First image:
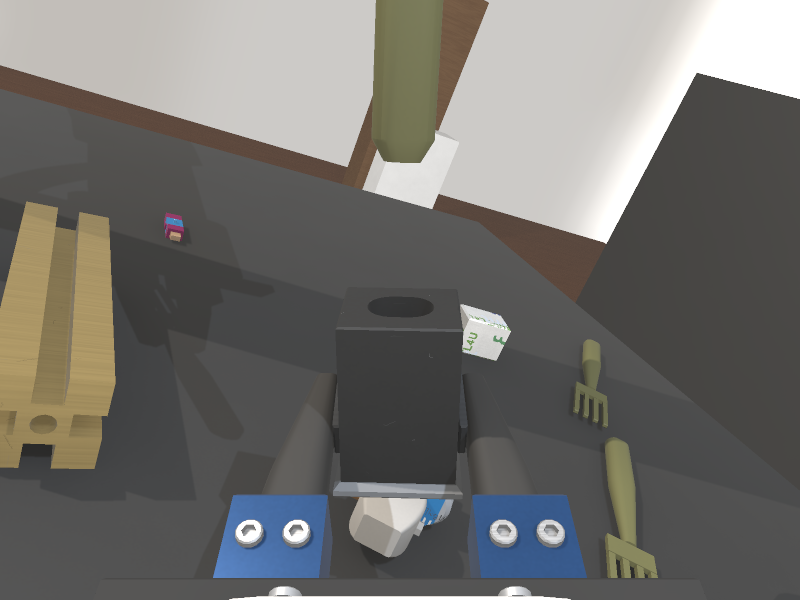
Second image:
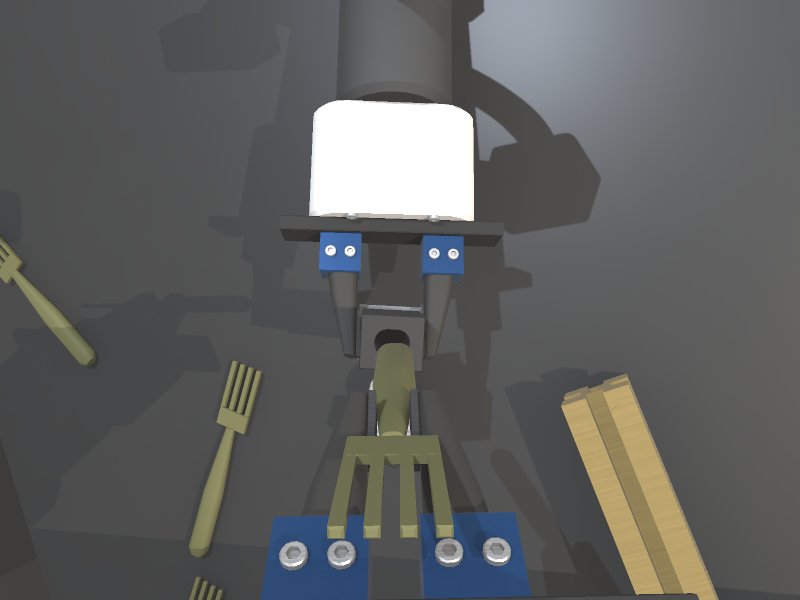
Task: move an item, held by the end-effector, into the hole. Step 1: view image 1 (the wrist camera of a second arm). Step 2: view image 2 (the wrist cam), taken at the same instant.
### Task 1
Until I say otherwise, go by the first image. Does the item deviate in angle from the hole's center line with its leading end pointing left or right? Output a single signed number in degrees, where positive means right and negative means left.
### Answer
-2

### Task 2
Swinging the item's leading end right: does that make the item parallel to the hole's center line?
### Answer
Yes

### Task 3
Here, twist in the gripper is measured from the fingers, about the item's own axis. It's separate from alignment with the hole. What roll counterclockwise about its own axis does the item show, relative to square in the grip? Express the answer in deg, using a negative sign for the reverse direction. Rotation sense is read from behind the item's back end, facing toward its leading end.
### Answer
0

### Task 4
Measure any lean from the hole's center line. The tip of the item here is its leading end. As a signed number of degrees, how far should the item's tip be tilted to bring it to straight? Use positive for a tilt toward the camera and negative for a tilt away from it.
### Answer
-5°

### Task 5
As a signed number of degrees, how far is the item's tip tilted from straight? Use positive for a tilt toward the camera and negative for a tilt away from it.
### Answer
+5°

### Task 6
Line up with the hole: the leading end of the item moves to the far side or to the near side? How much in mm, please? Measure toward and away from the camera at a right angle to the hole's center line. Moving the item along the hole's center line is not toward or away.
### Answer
0.0 mm

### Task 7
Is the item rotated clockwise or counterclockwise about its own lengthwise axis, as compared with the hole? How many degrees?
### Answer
4° counterclockwise

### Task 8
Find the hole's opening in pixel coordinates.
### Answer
(400, 306)

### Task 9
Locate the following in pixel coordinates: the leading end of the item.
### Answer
(402, 161)

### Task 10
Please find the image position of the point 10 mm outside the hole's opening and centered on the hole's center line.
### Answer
(401, 260)

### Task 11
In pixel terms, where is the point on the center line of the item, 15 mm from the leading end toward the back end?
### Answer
(406, 75)

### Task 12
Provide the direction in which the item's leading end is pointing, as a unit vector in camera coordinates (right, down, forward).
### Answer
[-0.05, 0.95, 0.30]

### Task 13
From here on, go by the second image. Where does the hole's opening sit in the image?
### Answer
(392, 343)

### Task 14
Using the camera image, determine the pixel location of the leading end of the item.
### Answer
(394, 353)

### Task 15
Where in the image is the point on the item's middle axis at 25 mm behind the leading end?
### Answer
(394, 372)

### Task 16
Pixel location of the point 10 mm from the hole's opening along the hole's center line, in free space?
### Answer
(393, 346)

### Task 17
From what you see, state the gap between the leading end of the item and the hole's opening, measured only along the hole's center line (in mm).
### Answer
29.3

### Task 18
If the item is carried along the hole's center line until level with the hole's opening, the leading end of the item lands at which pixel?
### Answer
(392, 343)

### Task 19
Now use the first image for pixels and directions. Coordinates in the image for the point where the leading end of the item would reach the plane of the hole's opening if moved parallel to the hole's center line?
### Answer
(400, 306)

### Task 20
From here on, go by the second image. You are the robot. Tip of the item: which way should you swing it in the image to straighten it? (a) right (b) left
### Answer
b

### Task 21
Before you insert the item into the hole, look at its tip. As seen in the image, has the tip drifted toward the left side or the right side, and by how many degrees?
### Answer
The right side, 2 degrees
